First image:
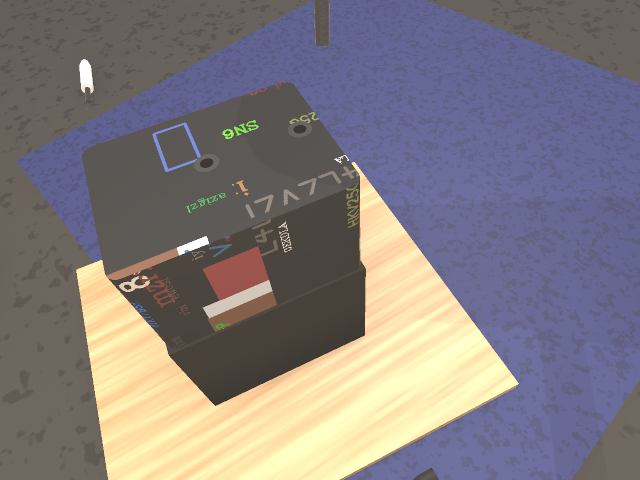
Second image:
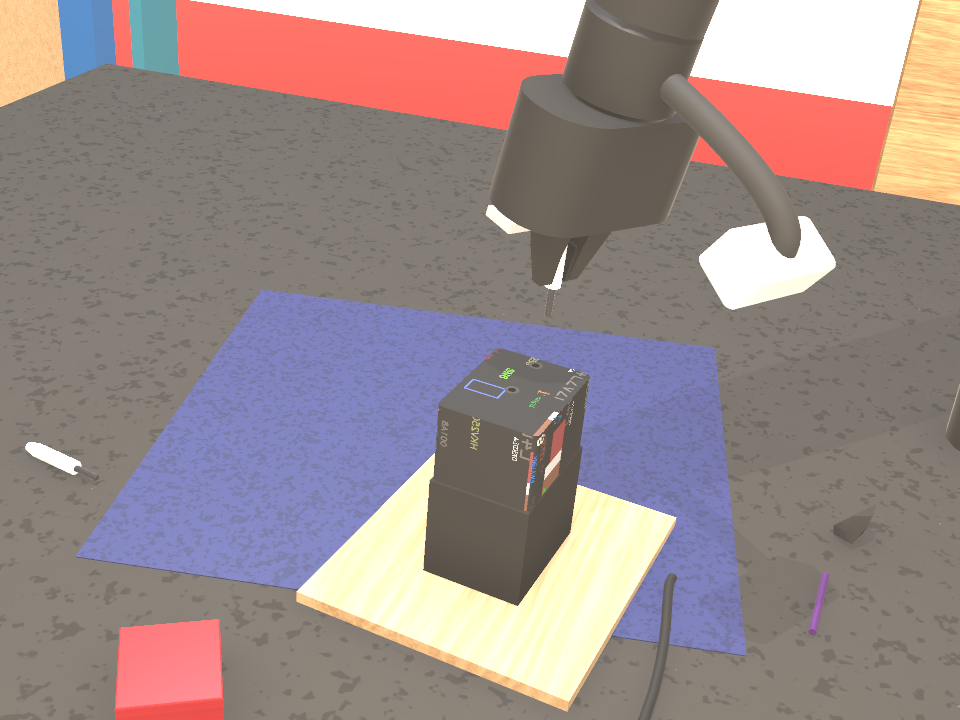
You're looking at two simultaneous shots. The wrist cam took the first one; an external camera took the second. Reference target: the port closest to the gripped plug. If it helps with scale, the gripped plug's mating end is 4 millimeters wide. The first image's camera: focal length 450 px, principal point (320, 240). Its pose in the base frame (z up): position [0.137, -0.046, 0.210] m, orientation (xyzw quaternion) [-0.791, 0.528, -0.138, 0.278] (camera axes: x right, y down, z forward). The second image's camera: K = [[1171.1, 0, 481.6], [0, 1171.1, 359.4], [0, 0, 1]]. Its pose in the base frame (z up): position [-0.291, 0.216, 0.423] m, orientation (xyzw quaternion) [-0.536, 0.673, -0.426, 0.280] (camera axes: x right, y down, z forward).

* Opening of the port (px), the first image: (299, 129)
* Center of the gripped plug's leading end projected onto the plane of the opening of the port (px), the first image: (328, 118)
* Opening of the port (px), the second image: (535, 365)
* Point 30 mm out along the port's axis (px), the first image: (287, 41)
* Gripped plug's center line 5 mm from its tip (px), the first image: (322, 26)
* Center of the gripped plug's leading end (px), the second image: (547, 316)
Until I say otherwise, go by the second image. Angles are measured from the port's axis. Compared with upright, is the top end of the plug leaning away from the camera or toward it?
away
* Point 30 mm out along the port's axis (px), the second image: (541, 316)
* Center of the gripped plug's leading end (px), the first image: (322, 44)
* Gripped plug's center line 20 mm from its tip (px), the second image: (553, 282)
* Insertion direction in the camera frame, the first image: [0.07, 0.58, 0.81]
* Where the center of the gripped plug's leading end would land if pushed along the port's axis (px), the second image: (542, 358)
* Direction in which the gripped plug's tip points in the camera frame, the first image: [0.02, 0.58, 0.81]
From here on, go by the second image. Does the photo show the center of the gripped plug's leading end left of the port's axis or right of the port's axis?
Right
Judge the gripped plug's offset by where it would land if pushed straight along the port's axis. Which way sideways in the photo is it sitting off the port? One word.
right
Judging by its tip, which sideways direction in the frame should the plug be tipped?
Right
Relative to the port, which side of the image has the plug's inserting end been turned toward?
Left
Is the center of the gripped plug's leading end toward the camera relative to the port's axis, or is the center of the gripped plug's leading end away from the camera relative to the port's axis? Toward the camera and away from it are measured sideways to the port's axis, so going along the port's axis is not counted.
Away
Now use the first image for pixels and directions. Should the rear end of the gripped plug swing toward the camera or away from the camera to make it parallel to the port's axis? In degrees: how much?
0 degrees
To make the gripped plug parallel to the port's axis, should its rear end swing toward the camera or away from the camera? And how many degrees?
0 degrees
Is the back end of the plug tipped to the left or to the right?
right
